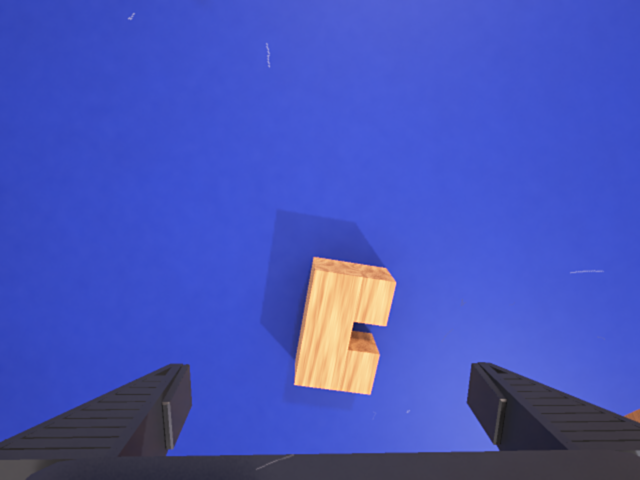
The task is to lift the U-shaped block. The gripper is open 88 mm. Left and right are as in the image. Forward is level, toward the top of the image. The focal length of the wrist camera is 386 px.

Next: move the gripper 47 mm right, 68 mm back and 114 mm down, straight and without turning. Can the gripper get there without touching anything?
No.
